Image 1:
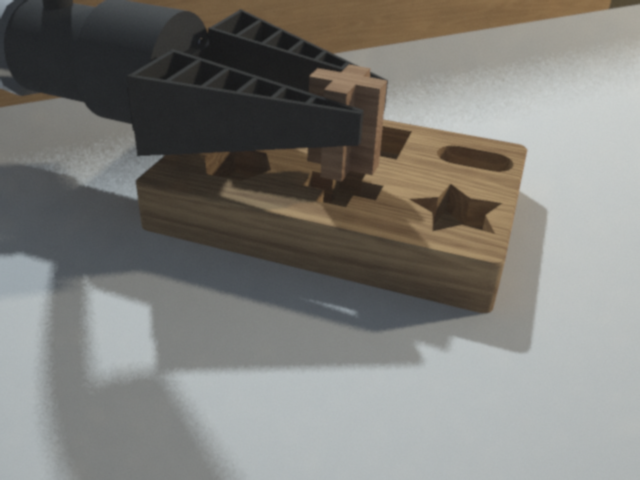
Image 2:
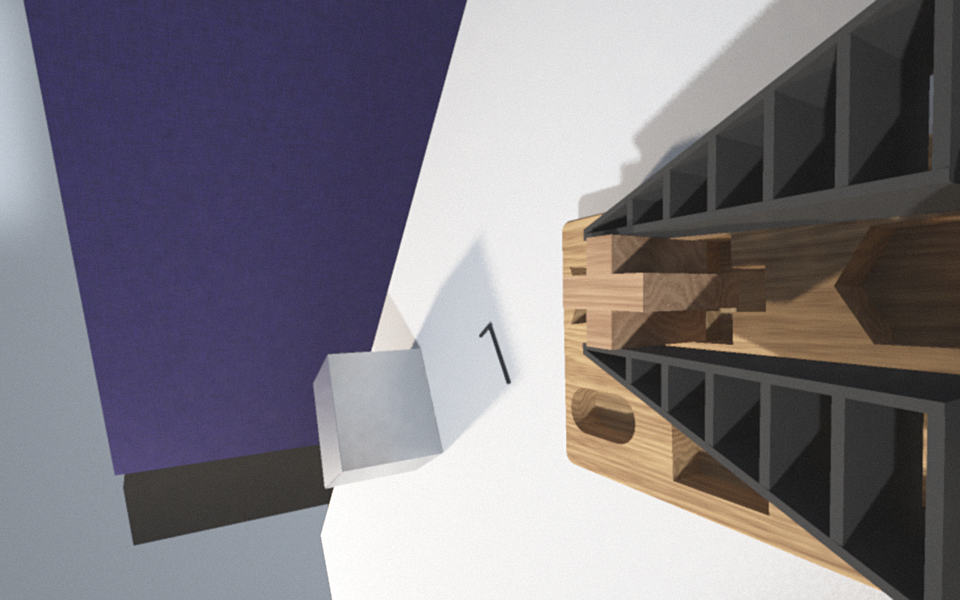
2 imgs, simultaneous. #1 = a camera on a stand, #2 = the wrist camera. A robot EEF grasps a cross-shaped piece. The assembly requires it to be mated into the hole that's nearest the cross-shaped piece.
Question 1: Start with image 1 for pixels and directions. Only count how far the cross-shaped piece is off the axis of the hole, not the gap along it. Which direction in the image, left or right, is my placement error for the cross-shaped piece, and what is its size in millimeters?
Left, 0.7 mm
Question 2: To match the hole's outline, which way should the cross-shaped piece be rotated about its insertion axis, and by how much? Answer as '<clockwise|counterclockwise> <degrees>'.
counterclockwise 2
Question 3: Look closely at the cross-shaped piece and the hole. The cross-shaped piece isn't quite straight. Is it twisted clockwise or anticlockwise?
clockwise
